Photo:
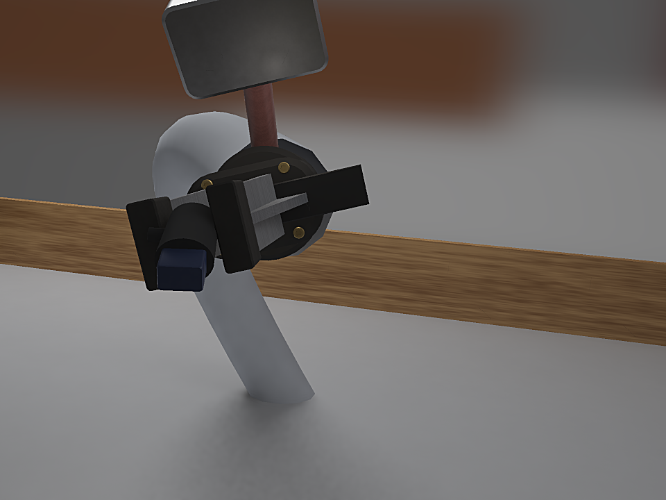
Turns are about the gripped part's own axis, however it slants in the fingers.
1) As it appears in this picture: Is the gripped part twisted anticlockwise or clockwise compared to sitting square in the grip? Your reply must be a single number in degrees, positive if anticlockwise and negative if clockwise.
-17
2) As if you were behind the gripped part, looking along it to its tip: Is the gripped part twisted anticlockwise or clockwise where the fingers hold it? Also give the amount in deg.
Anticlockwise, 17°
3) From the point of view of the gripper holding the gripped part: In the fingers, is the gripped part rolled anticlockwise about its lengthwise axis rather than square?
Yes
